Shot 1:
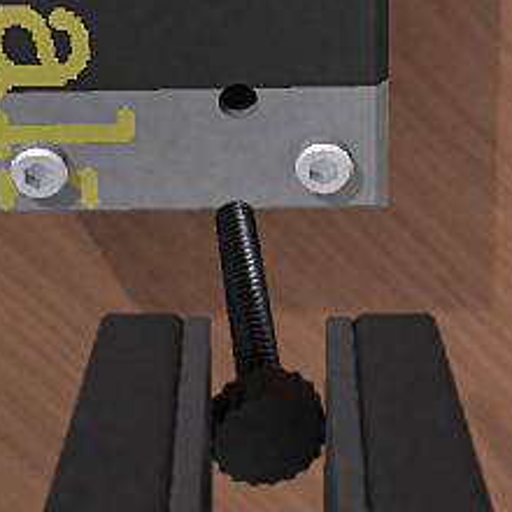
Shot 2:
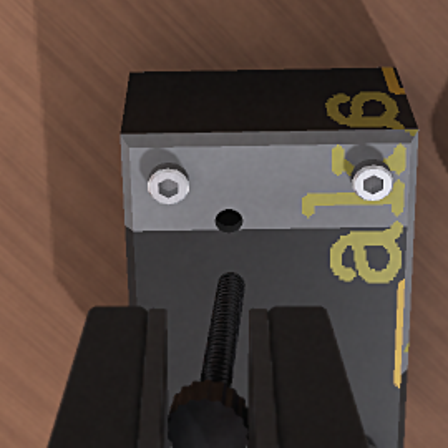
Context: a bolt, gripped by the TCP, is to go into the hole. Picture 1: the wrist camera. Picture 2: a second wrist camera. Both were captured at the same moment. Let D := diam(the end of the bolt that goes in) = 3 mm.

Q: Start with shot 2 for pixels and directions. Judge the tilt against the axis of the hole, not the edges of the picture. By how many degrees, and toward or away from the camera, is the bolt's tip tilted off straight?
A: 4 degrees, away from the camera.

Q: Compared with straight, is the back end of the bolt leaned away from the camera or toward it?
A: Toward the camera

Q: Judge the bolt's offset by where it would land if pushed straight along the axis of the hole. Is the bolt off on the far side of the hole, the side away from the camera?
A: No

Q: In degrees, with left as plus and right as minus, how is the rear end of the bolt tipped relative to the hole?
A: +8°
